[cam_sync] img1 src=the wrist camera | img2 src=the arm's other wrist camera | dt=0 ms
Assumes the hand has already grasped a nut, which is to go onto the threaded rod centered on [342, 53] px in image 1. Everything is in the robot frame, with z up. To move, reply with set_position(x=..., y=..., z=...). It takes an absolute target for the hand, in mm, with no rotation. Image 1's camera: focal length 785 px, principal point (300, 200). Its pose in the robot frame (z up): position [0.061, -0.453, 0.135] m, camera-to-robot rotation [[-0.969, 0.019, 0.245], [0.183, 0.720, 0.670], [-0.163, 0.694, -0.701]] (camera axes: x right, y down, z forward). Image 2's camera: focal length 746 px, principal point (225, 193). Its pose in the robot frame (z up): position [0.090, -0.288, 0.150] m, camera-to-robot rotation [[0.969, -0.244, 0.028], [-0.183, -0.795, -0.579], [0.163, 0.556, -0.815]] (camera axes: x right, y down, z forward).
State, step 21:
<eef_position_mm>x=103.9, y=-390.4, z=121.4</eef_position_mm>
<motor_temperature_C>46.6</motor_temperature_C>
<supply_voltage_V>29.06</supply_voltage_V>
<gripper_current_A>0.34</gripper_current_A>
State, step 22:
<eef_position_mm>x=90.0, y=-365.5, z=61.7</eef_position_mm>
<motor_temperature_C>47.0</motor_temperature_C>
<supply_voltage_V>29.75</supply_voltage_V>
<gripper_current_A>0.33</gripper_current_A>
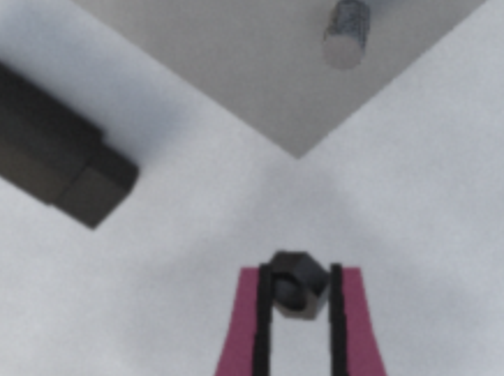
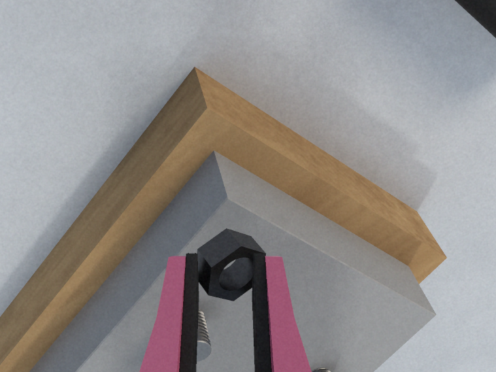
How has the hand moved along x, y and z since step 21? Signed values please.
x=-13.9, y=24.9, z=-59.7
